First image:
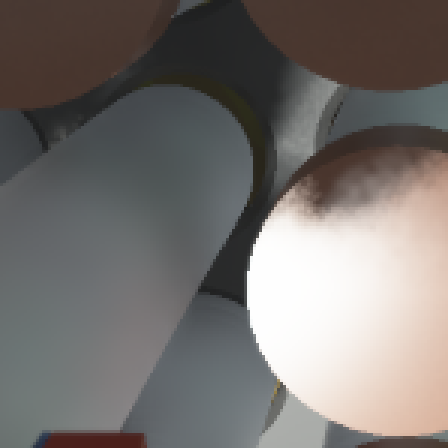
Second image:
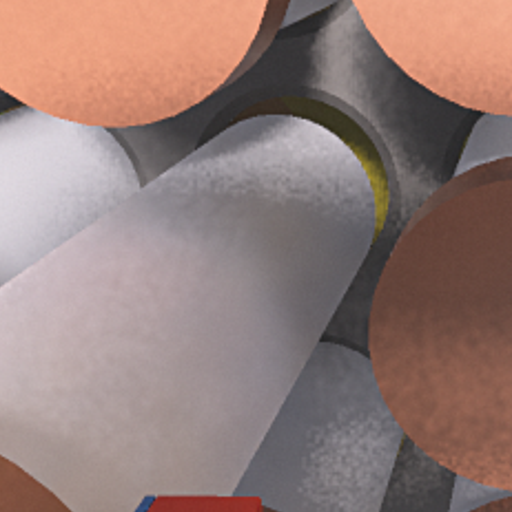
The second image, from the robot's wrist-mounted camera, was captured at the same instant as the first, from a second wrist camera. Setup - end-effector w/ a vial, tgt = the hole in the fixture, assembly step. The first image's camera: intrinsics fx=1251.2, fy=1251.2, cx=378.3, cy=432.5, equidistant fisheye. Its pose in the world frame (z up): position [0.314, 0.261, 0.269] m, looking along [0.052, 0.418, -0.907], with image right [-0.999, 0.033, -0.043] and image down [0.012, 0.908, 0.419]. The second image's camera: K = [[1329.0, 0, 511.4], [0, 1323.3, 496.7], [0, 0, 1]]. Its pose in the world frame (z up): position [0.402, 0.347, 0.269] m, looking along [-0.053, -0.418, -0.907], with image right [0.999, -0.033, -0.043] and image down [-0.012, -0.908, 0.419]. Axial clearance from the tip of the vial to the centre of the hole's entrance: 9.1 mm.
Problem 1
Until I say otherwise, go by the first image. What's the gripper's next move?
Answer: It's lined up and straight, so push it straight in.
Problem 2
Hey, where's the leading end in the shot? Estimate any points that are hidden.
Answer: (169, 167)
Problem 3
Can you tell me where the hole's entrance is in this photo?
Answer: (180, 158)
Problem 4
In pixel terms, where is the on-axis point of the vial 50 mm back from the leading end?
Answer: (91, 255)
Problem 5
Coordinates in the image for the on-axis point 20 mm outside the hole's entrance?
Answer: (156, 186)
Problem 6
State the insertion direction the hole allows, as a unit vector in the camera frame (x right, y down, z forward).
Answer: [0.04, -0.42, 0.91]
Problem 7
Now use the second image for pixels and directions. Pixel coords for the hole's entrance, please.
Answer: (295, 193)
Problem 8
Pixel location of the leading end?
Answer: (284, 208)
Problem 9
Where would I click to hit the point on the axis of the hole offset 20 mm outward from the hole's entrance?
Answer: (268, 222)
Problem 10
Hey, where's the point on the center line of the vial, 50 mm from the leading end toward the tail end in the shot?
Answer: (198, 304)
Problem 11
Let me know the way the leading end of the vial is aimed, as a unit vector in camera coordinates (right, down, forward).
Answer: [0.04, -0.42, 0.91]
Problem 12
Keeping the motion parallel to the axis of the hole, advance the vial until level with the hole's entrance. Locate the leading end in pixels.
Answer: (295, 196)
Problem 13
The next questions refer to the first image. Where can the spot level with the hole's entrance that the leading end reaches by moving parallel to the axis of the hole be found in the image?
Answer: (180, 156)
